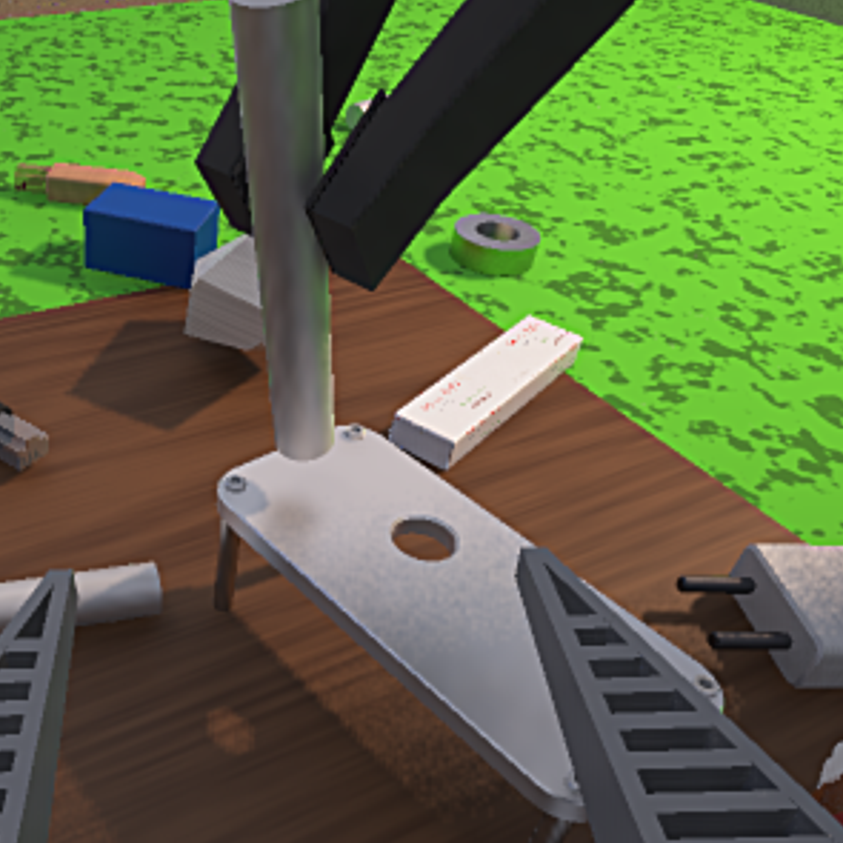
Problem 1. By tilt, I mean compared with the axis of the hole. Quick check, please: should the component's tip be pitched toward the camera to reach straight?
Yes

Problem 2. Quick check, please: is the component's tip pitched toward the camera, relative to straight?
No

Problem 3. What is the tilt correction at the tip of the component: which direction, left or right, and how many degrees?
Left, 8.6°

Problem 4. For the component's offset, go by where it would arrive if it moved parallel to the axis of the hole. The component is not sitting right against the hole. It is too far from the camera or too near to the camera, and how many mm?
Too far from the camera, by 11.3 mm.

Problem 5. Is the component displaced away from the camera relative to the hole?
Yes

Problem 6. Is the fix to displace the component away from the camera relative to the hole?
No

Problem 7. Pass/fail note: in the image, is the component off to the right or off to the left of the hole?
Off to the left
